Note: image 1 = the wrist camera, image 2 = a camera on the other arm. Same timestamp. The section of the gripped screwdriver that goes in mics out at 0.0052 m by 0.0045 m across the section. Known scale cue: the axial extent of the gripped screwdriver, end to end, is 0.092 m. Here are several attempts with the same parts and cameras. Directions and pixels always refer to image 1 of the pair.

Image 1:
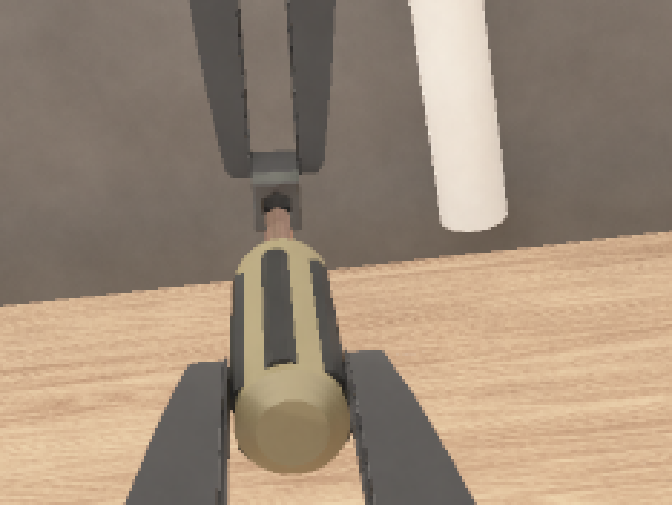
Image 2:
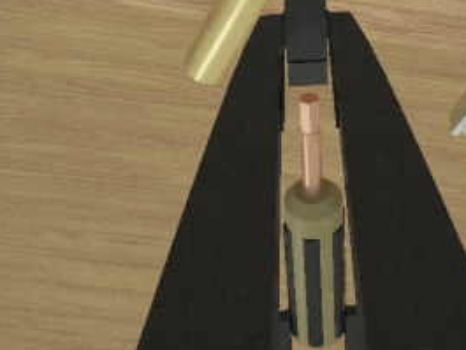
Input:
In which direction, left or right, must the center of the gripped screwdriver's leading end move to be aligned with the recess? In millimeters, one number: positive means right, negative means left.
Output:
0
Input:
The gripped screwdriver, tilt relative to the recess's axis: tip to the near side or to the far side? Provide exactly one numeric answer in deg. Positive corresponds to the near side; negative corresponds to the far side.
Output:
0
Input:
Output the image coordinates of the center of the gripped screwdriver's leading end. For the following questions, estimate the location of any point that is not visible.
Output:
[277, 219]
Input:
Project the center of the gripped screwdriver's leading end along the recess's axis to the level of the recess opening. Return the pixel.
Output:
[277, 207]

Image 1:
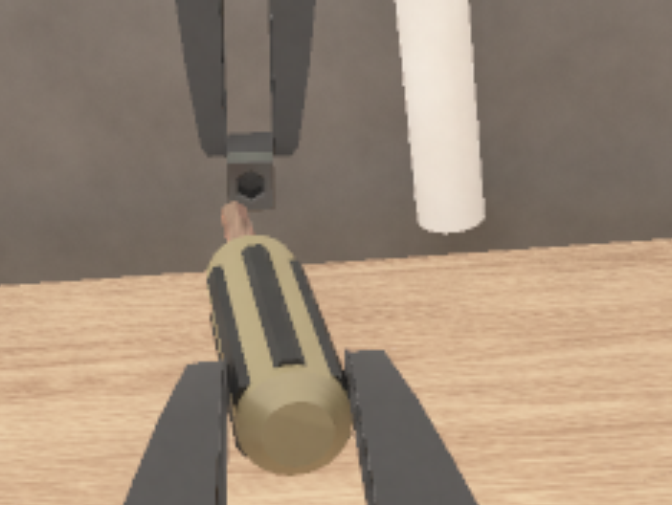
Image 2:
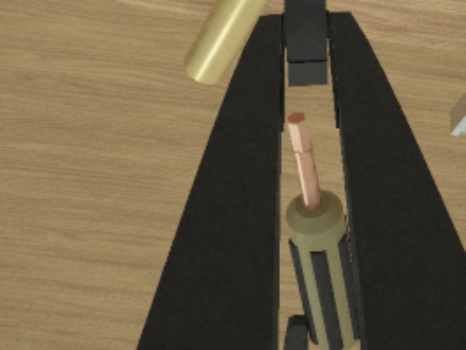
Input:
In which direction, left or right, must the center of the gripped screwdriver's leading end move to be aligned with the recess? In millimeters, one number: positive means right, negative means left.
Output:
3
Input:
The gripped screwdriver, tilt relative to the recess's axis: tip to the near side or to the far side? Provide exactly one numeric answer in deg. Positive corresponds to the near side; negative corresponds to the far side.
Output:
1
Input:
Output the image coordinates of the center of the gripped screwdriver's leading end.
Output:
[233, 212]
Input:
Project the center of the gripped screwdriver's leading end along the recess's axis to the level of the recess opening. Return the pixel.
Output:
[234, 190]

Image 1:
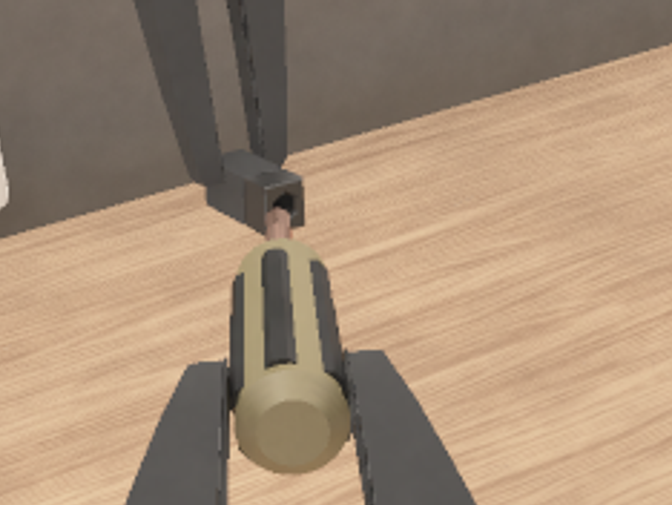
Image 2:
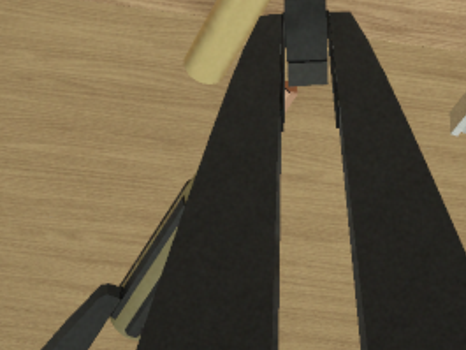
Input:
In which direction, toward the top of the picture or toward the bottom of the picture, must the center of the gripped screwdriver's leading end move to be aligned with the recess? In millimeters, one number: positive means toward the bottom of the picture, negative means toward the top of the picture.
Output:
-3
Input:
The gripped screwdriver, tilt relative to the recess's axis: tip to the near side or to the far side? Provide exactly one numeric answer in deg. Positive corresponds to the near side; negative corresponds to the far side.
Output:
-28
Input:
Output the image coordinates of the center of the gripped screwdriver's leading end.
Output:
[277, 219]
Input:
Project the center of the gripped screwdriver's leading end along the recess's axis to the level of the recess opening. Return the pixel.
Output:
[266, 213]
